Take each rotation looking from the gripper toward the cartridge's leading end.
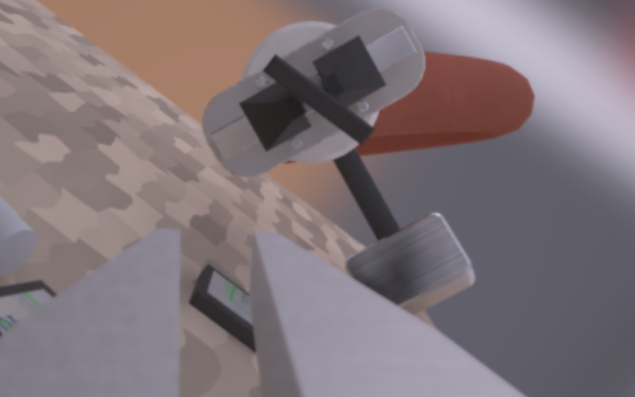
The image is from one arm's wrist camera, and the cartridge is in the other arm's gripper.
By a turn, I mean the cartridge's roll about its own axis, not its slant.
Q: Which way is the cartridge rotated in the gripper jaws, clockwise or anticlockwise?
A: Clockwise
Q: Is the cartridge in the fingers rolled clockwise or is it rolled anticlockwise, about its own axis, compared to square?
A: Clockwise
